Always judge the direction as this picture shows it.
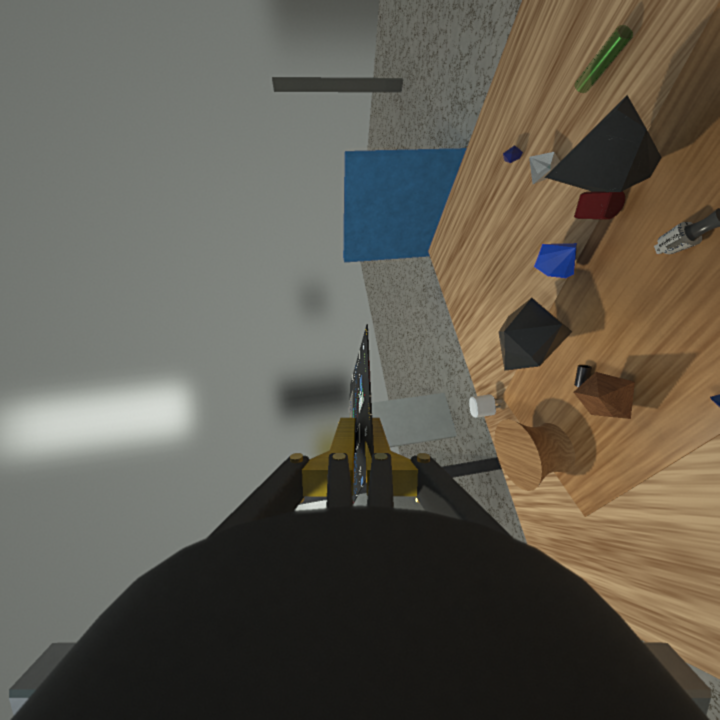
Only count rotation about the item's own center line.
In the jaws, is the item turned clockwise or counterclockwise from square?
clockwise

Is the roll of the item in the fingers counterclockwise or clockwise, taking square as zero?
clockwise

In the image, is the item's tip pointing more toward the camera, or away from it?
away
